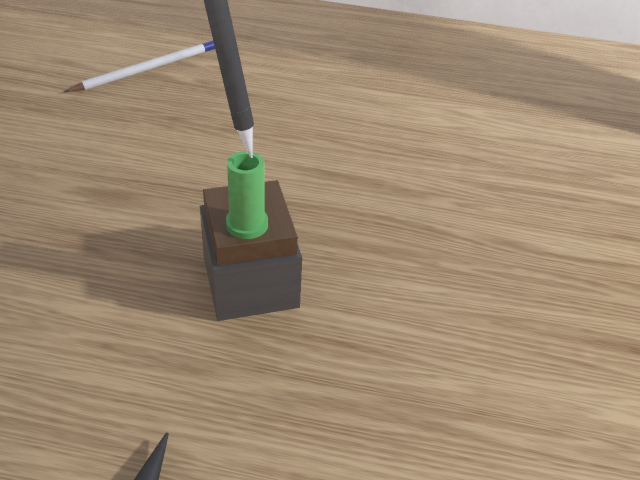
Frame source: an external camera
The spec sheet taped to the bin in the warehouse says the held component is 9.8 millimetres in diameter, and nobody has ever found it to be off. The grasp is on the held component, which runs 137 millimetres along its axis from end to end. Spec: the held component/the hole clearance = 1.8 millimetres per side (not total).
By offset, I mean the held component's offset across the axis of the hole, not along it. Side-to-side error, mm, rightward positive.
2.9 mm
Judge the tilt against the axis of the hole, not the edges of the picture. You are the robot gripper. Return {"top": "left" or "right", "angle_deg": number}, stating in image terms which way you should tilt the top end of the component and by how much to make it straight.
{"top": "right", "angle_deg": 10}
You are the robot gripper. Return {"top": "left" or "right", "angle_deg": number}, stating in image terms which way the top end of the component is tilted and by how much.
{"top": "left", "angle_deg": 10}
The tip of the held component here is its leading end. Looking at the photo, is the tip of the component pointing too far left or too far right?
It's pointing too far right.
